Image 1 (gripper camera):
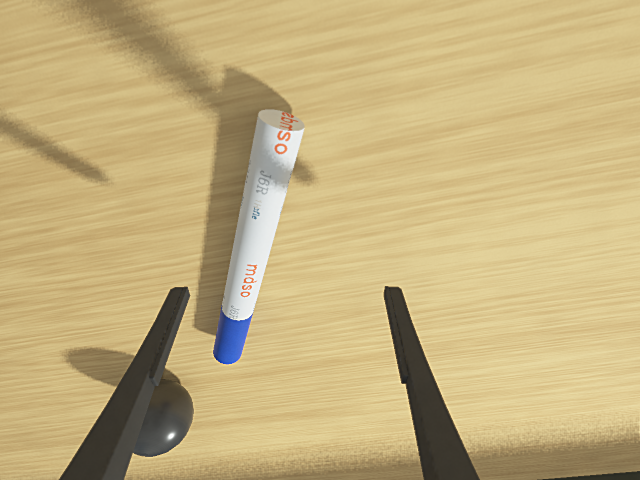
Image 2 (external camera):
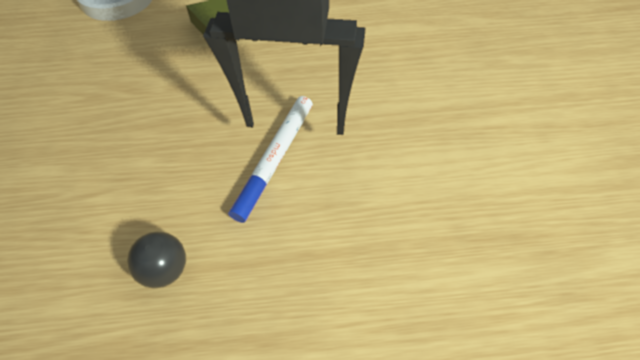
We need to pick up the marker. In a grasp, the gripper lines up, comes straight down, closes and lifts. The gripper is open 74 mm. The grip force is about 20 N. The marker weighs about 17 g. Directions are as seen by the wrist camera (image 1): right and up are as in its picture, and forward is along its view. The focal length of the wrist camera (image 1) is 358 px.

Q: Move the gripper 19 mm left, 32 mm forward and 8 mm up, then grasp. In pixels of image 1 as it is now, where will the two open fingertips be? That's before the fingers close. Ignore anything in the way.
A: (173, 263) and (331, 263)

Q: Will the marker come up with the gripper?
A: Yes.
